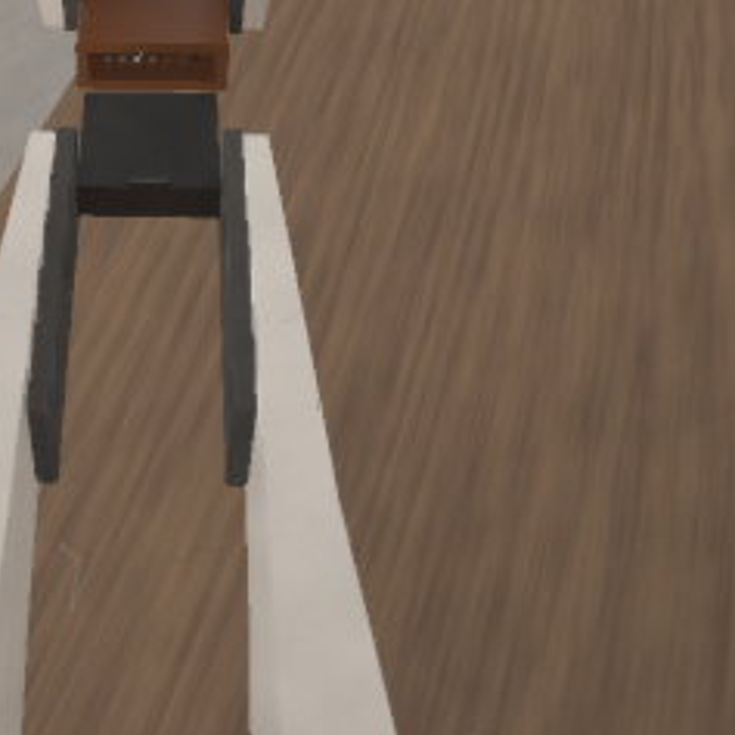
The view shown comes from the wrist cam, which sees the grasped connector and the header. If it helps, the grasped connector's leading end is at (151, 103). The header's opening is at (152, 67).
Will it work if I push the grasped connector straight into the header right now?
Yes. It's lined up and straight, so slide it straight in.
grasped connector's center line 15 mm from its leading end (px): (148, 184)
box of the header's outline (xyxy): [87, 52, 216, 81]
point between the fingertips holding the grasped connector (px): (149, 168)
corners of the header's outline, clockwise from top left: (87, 52), (216, 53), (215, 81), (88, 79)
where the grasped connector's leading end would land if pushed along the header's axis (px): (152, 67)
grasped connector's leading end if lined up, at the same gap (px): (151, 103)
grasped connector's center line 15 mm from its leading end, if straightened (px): (148, 184)
